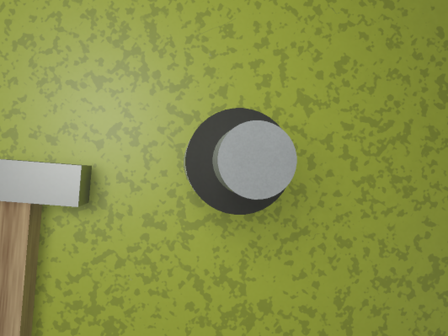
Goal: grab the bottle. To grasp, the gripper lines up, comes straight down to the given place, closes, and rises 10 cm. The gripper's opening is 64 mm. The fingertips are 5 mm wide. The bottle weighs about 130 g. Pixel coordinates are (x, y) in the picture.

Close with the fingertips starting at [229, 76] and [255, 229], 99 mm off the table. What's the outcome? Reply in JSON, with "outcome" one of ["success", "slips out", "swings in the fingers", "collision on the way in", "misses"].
{"outcome": "success"}
